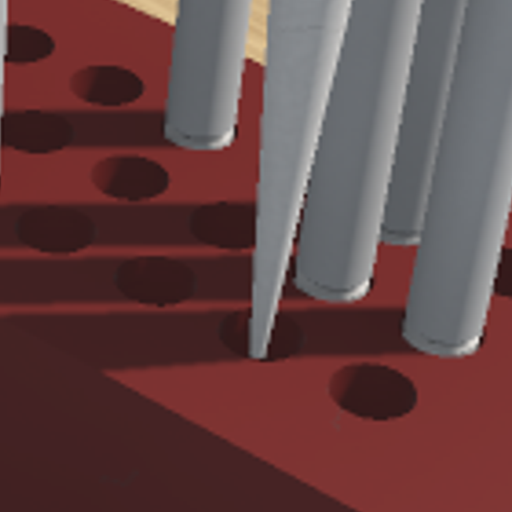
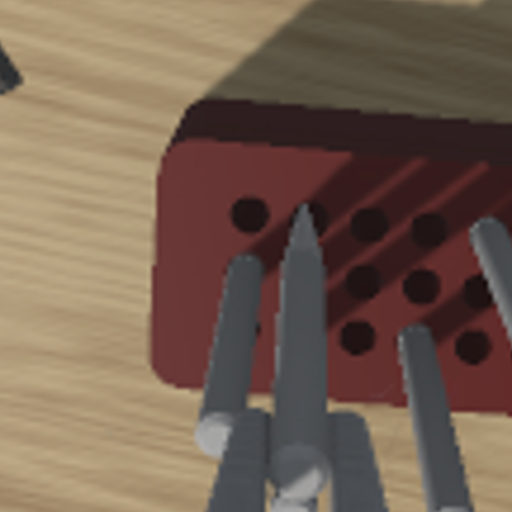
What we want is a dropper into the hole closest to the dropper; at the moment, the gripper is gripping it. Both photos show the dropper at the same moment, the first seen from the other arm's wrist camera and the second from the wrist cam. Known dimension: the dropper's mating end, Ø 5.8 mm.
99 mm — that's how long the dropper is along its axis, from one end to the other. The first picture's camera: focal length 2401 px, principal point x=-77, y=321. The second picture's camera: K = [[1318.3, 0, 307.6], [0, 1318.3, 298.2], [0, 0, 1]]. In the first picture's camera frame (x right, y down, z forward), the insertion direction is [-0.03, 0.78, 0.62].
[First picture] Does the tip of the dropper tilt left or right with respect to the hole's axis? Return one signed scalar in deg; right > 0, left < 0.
0
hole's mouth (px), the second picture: x=309, y=220
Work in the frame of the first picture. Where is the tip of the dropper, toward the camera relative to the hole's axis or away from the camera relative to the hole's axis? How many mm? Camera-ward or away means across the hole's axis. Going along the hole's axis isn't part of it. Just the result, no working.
2.6 mm toward
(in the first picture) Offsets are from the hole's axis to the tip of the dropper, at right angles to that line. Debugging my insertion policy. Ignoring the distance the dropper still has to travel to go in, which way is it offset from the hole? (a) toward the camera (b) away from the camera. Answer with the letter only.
a
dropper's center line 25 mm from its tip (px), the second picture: x=303, y=250
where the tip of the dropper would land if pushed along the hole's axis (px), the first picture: x=257, y=354
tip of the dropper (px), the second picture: x=303, y=206
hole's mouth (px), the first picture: x=261, y=334
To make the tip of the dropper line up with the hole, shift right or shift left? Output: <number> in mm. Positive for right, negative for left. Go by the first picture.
0.1
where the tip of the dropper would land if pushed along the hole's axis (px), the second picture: x=303, y=206
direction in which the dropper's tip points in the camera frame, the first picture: [-0.03, 0.78, 0.62]
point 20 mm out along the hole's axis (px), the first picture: x=294, y=116
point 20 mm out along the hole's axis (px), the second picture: x=309, y=255
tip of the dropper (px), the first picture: x=257, y=353
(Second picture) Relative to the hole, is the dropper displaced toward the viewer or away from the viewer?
Toward the viewer
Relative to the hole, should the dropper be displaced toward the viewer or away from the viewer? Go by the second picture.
Away from the viewer
